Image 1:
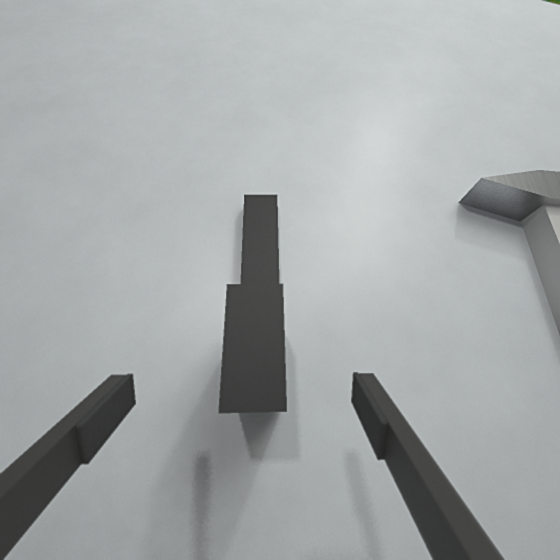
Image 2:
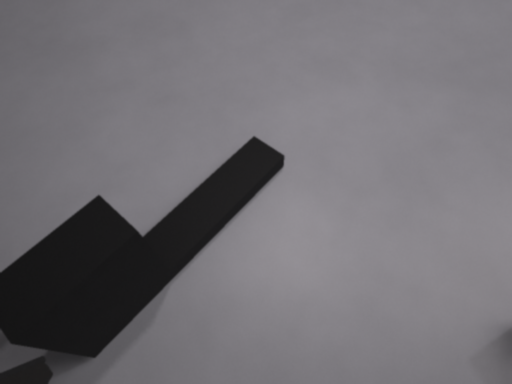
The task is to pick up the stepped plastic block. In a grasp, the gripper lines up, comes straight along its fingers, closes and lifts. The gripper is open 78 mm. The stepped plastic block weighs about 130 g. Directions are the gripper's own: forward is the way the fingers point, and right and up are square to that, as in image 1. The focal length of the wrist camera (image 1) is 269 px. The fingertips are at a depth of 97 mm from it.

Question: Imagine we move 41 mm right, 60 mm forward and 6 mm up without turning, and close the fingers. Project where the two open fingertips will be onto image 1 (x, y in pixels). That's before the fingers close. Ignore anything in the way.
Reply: (259, 318) and (392, 318)

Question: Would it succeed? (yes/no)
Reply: no

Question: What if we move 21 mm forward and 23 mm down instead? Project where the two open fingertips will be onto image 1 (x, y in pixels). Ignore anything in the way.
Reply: (163, 408) and (335, 407)

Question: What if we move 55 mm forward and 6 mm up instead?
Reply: (184, 321) and (324, 321)
